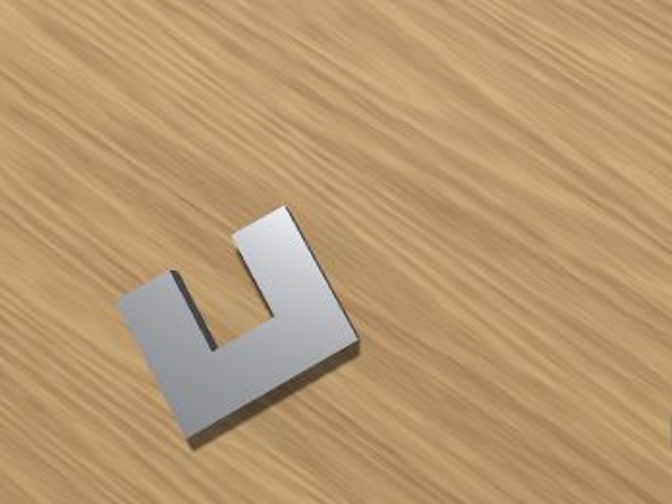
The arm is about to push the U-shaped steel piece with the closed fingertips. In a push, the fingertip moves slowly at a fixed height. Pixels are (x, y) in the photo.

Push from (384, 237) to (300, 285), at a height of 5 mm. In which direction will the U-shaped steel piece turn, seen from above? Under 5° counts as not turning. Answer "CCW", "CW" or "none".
none
